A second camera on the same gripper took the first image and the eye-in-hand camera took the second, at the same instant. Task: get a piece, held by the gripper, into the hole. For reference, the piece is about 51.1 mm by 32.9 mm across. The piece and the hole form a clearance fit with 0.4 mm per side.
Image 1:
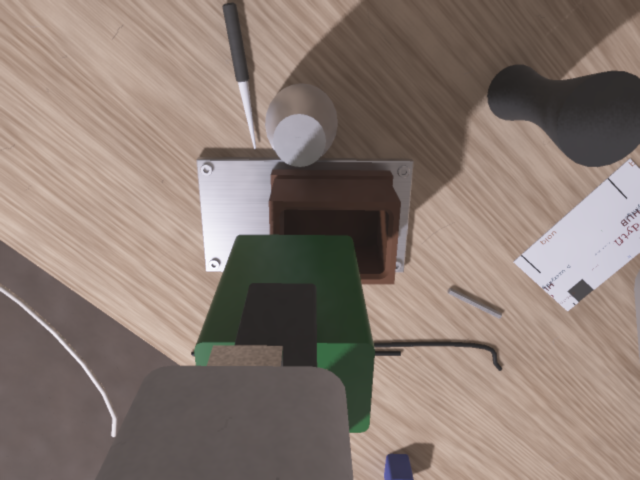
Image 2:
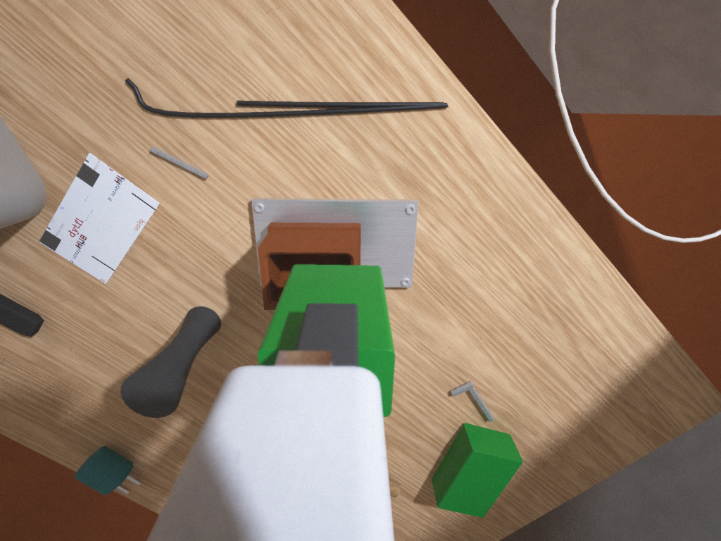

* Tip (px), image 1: (294, 269)
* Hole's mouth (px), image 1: (333, 244)
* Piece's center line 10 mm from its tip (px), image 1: (293, 279)
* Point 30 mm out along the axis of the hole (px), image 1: (336, 272)
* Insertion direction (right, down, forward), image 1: [-0.01, -0.39, 0.92]
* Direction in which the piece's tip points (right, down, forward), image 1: [-0.02, -0.39, 0.92]
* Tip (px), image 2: (337, 290)
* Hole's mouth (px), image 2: (309, 280)
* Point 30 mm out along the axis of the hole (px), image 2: (303, 302)
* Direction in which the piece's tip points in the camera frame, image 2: [-0.01, -0.40, 0.92]
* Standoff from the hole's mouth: 20.8 mm
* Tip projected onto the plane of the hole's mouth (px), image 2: (338, 276)
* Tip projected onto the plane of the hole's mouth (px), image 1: (295, 249)

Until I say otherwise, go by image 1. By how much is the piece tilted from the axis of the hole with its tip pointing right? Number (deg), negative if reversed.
0

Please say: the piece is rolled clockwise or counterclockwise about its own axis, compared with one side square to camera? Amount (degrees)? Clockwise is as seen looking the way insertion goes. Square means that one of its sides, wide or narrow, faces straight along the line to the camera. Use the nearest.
Counterclockwise, 4°

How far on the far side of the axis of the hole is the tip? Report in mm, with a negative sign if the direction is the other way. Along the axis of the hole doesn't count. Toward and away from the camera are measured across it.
2.6

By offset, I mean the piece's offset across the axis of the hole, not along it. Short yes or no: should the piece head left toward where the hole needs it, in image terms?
No

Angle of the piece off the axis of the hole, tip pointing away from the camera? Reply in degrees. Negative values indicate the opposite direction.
0
